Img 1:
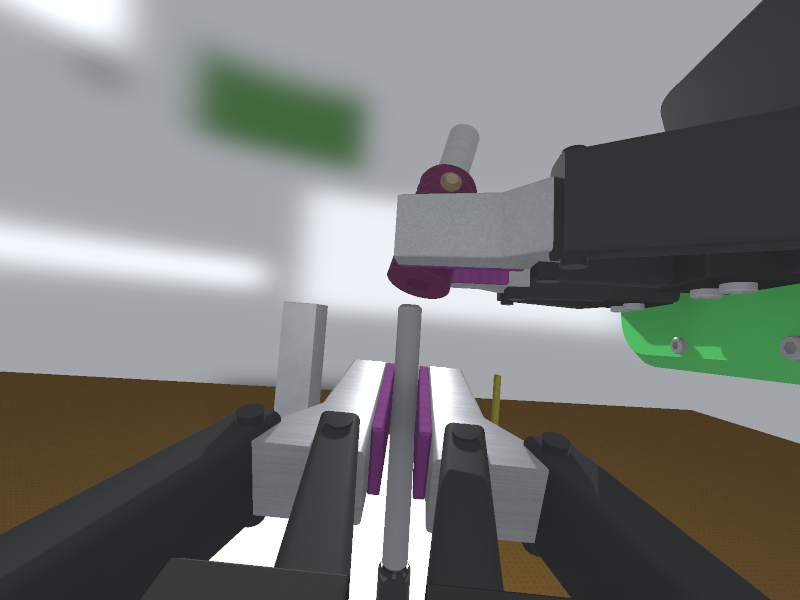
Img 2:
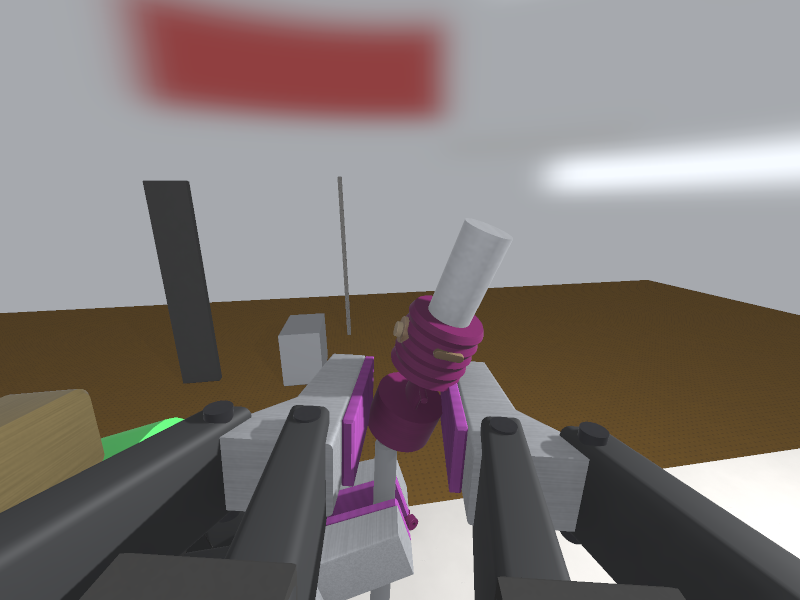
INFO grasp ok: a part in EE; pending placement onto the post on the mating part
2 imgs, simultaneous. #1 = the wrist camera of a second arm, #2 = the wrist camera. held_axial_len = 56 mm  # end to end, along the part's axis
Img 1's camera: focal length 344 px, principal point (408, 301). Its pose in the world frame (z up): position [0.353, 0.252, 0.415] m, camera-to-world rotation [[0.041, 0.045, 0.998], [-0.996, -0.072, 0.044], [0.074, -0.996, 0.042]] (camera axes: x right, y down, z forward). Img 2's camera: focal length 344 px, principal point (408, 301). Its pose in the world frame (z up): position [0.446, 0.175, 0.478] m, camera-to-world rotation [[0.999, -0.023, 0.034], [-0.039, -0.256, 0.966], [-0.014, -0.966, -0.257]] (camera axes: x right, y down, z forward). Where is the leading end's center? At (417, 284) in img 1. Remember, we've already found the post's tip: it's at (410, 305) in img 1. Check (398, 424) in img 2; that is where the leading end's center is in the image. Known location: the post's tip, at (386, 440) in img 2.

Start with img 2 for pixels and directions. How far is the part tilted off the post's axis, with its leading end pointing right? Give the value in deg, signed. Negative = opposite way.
-16
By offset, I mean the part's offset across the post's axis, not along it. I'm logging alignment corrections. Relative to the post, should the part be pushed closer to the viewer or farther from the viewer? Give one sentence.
It should be pushed farther from the viewer.
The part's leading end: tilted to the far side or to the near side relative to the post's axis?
far side
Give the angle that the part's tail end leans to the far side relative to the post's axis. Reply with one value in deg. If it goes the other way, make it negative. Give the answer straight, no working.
-13
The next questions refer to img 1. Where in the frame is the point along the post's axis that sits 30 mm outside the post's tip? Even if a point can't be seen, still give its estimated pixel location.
(417, 193)
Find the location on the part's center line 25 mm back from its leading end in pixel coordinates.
(440, 210)
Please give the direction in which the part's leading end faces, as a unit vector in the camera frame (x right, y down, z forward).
[-0.28, 0.89, -0.37]
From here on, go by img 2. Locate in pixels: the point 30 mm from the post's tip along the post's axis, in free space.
(390, 336)
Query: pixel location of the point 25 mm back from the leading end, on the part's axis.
(432, 350)
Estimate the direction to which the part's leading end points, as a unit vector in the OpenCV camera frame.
[-0.33, 0.84, 0.42]
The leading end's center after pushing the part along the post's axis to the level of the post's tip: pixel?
(397, 444)
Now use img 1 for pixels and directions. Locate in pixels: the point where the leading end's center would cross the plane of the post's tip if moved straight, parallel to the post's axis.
(416, 306)
